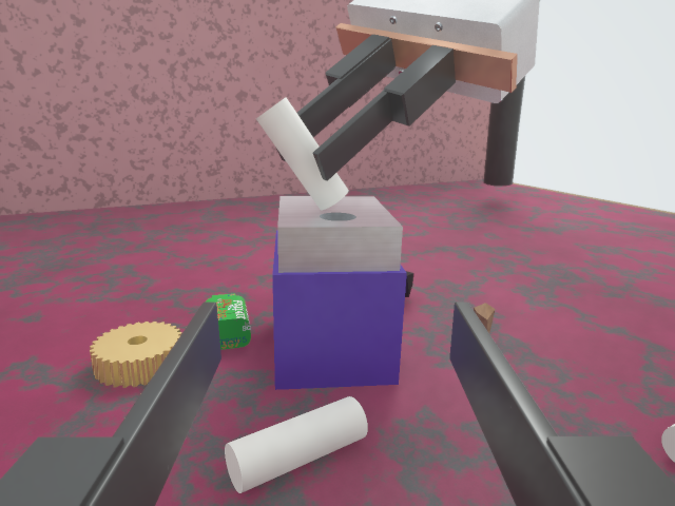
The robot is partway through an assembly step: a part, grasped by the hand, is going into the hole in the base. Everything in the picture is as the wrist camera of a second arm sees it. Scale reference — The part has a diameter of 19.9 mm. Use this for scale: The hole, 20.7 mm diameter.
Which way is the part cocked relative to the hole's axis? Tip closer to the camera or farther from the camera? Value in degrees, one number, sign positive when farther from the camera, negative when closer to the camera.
5

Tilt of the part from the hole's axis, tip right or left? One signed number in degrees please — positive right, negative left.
35

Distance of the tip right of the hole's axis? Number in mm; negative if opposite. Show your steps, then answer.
Tip at (334, 199), hole at (337, 216)
Gap along the axis ≈ 7.1 mm
Pushed straight in, it lands at (333, 211)
Its miss has a component of 4.1 px left
Scale that way ≈ 1.75 px/mm
Offset = 4.1 / 1.75 = 2.3 mm
Answer: -2.3

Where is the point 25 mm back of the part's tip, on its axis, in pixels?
(309, 163)

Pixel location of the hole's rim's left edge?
(319, 216)

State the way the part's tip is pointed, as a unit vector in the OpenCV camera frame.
[0.55, 0.77, 0.32]

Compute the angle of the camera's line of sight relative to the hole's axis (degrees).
77

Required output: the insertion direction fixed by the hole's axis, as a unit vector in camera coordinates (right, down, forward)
[-0.02, 0.95, 0.31]

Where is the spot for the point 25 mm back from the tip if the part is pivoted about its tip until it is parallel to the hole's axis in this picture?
(335, 155)
